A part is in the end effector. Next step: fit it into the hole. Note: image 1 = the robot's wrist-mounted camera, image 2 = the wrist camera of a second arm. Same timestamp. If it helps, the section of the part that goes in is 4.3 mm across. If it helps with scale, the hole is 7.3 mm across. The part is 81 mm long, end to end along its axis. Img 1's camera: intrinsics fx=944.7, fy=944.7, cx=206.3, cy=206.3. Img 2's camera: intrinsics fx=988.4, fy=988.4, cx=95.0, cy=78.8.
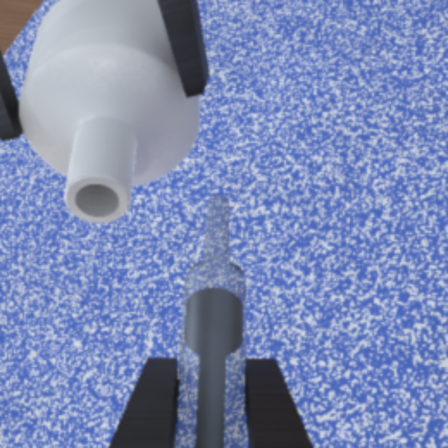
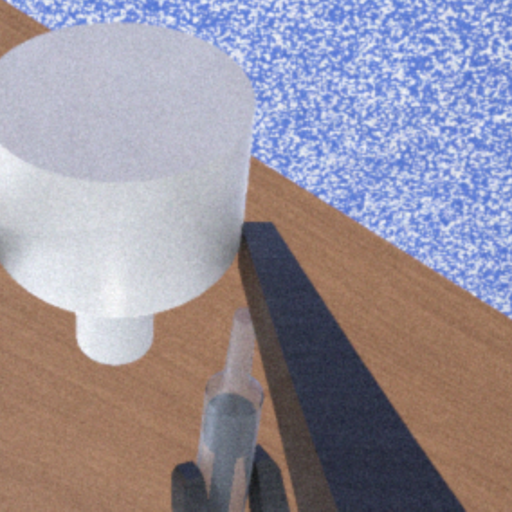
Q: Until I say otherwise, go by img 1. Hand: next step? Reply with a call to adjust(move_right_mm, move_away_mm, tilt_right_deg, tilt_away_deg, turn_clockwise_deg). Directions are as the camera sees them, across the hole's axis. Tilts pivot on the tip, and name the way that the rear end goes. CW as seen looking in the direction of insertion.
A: adjust(-19.9, 2.6, 1, 0, 0)
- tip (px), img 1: (218, 202)
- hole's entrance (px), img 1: (97, 200)
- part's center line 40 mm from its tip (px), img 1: (211, 403)
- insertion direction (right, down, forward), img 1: [0.01, -0.67, 0.74]
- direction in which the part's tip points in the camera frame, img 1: [0.03, -0.67, 0.74]
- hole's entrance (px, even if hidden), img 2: (114, 336)
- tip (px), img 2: (245, 315)
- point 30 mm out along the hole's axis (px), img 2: (113, 462)
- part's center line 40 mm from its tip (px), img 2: (222, 477)
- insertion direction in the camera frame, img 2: [-0.01, -0.83, -0.56]
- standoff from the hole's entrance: 0.9 mm
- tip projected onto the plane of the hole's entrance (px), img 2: (246, 311)
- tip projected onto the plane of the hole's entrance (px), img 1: (218, 198)
